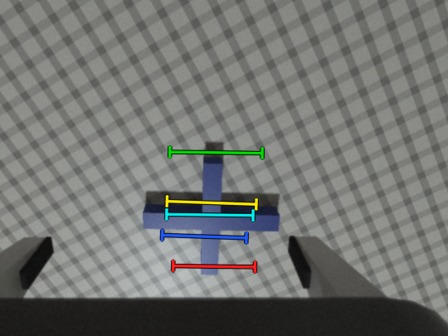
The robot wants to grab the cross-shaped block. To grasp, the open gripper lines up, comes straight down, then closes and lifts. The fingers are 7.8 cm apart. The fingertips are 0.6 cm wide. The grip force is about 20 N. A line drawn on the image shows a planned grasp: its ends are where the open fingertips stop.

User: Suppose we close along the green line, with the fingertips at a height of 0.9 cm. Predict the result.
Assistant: The fingers miss it, and close on air.
